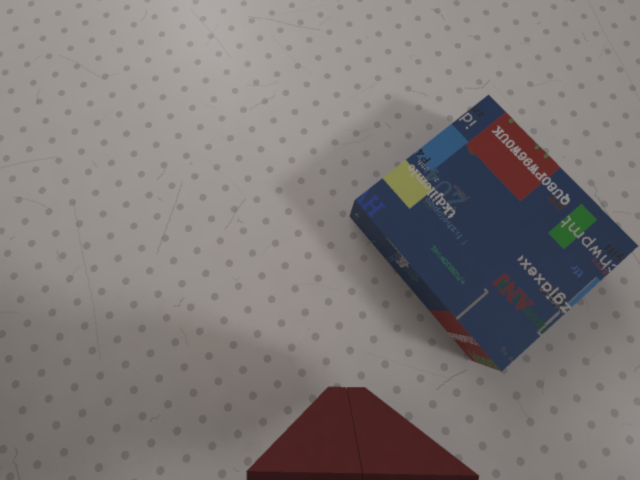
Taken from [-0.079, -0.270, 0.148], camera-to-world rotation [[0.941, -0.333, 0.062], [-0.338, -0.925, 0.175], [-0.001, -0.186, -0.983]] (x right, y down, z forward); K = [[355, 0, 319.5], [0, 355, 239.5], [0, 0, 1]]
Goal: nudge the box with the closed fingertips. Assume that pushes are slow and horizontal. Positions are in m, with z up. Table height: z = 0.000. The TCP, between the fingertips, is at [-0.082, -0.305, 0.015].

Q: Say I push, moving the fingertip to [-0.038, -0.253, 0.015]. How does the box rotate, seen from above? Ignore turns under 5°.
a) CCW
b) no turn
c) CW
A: c
